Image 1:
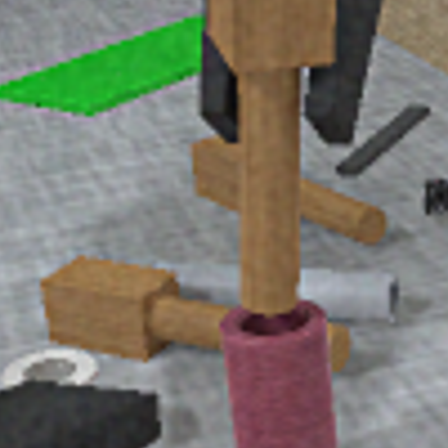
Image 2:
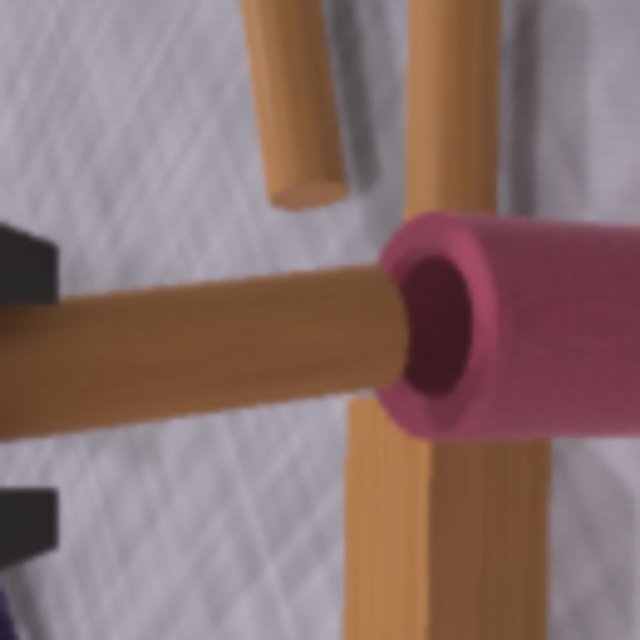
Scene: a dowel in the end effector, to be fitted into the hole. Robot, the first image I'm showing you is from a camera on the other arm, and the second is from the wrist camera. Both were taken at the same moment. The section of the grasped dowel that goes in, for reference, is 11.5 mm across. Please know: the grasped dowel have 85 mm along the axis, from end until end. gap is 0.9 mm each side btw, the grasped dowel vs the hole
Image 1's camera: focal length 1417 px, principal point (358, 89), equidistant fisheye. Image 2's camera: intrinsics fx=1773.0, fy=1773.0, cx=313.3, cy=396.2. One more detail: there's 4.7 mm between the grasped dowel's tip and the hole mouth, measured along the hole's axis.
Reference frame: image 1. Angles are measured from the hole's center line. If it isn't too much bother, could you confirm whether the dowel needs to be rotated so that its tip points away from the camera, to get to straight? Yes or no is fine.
No
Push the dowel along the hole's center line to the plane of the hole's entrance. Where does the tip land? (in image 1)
(271, 320)
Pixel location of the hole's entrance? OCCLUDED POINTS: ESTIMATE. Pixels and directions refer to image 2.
(423, 326)
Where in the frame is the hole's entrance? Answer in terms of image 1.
(272, 318)
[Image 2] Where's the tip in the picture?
(375, 326)
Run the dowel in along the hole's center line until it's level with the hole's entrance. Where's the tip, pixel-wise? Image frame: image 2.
(418, 327)
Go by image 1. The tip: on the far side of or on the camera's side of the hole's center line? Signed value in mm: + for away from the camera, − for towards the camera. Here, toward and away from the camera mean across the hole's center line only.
-0.8
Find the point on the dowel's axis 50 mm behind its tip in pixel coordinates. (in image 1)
(270, 62)
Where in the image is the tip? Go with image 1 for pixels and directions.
(269, 299)
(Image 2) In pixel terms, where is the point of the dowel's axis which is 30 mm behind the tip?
(62, 365)
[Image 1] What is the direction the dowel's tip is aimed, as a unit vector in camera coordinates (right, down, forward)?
[-0.03, 0.92, 0.40]
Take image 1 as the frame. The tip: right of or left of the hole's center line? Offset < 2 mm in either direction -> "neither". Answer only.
neither
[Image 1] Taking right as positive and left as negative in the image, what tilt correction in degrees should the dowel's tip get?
5°
